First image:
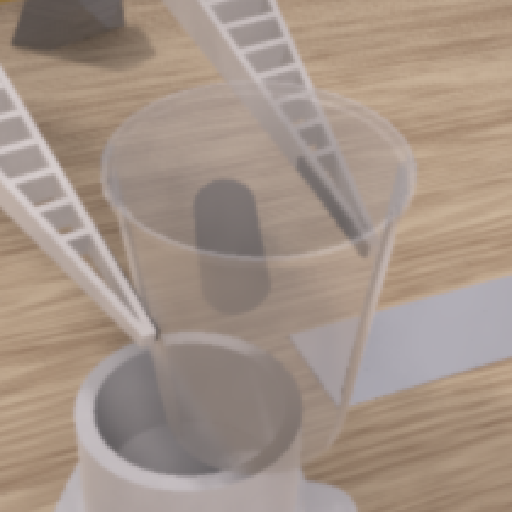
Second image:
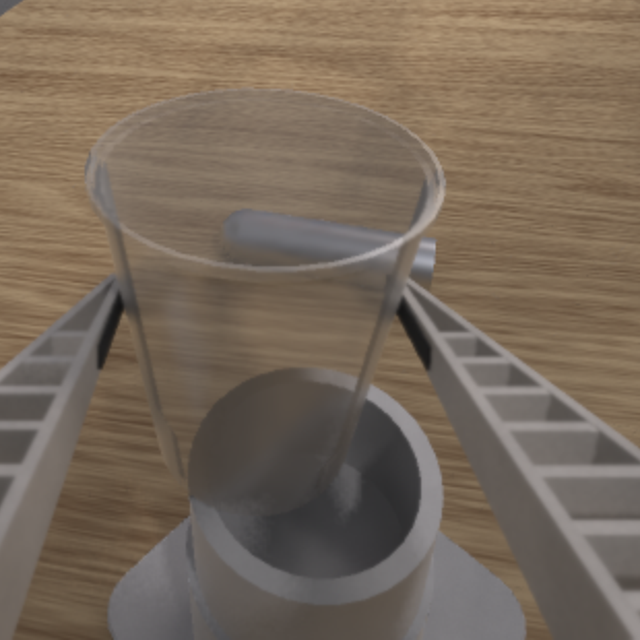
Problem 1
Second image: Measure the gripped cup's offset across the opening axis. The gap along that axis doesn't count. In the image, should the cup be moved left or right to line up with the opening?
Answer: Right
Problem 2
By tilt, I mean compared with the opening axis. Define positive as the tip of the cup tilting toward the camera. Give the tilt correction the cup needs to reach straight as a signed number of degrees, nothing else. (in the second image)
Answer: -2
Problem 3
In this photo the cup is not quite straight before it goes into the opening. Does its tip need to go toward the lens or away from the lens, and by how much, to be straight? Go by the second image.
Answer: Away from the lens, 2°
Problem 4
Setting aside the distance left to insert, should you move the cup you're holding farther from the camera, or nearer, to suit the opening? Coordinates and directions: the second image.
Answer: Nearer
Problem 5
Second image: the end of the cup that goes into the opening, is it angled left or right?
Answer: left
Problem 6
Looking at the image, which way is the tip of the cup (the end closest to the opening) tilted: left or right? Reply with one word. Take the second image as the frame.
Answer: left
